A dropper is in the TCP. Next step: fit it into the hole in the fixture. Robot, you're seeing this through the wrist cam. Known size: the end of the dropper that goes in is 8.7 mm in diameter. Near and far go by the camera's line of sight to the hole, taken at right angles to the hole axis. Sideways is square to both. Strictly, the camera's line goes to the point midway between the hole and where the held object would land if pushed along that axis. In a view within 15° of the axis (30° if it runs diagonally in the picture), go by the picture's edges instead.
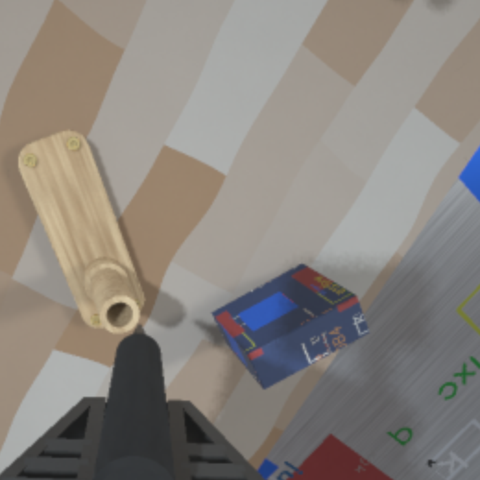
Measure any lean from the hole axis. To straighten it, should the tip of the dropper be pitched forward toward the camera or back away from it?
The tip should be pitched forward toward the camera.
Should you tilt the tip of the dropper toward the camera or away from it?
toward
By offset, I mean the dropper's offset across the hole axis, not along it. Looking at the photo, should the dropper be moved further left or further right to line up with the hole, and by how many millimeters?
Further left, 4.6 mm
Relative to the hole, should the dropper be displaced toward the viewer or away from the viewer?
Toward the viewer
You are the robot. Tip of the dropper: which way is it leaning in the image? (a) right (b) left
a
